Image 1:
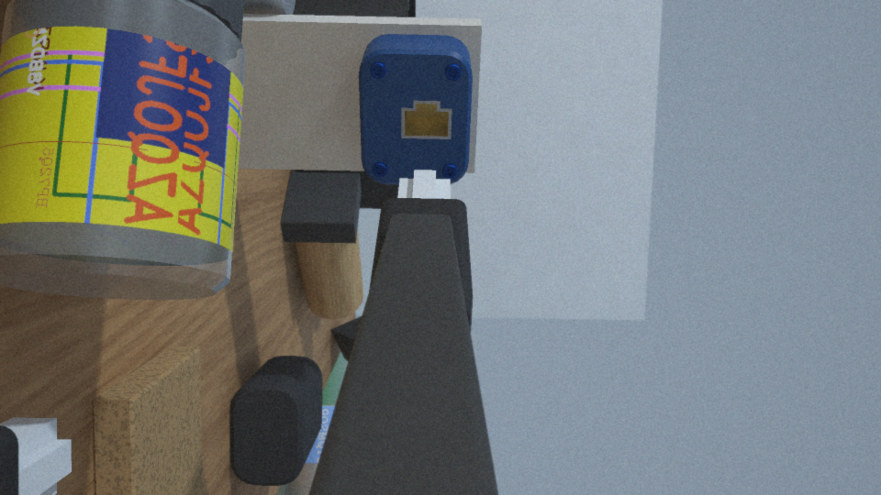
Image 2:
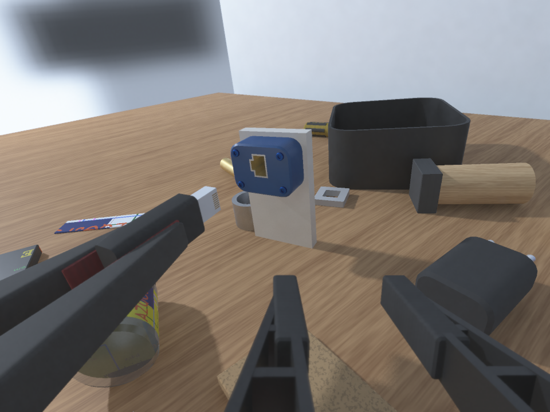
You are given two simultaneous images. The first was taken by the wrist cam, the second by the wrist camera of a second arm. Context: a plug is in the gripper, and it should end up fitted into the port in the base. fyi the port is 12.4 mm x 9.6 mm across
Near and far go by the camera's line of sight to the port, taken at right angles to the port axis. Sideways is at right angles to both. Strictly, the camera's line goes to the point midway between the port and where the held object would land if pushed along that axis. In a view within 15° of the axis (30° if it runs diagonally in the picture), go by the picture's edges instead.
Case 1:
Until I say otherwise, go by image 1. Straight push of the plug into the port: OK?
Yes. It's lined up and straight, so guide it straight in.
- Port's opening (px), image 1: [426, 123]
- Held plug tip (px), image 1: [424, 191]
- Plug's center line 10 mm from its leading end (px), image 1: [424, 211]
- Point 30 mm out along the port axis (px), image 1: [424, 167]
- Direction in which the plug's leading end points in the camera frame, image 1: [0.00, -0.51, 0.86]
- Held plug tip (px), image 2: [213, 197]
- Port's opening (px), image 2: [259, 166]
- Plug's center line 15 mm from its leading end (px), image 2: [191, 212]
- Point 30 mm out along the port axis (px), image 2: [229, 187]
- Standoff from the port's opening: 42.9 mm
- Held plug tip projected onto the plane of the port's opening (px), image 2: [260, 165]
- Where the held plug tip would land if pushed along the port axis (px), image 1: [427, 124]
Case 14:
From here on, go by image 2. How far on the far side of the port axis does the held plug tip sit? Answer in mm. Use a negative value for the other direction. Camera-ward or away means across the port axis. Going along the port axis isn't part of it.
-0.3
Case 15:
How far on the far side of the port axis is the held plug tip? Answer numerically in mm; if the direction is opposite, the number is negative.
-0.3
